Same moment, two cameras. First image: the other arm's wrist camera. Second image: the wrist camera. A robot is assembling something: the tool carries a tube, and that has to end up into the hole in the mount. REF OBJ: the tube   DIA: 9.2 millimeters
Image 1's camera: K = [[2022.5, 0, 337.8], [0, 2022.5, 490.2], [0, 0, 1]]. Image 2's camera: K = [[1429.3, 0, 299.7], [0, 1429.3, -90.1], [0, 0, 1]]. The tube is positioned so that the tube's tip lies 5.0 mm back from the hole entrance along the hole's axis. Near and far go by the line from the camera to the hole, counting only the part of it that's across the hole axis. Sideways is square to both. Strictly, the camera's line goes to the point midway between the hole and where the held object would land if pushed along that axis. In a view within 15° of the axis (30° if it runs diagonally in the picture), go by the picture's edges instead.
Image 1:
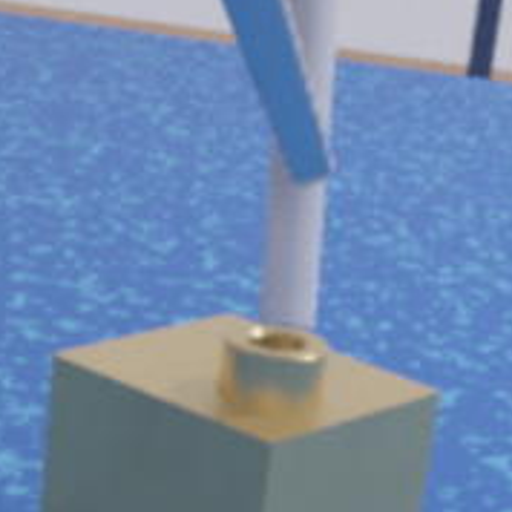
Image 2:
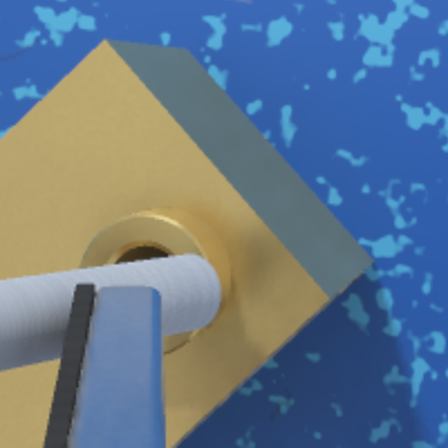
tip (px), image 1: (286, 326)
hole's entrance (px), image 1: (276, 340)
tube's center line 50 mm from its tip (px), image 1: (308, 26)
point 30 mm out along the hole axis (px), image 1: (298, 167)
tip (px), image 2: (191, 291)
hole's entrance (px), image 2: (143, 285)
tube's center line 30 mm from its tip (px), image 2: (24, 321)
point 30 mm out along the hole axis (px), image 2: (63, 321)
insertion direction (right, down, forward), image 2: [0.19, 0.13, 0.97]
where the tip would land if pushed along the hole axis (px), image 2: (201, 286)
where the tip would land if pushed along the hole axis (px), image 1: (282, 354)

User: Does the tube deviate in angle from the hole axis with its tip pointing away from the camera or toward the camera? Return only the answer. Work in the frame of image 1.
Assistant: toward

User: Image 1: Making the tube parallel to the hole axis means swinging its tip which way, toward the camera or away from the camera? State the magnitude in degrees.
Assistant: away, 21°

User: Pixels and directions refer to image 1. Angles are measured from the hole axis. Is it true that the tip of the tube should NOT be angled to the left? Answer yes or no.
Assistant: no

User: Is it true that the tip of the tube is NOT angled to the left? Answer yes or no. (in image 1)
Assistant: yes

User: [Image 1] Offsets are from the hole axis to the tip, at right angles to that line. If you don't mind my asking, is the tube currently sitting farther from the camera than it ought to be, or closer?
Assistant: closer

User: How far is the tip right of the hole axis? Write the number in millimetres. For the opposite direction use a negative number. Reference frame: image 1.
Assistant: 1

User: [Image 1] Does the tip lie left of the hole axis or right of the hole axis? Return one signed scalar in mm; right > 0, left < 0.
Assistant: 1
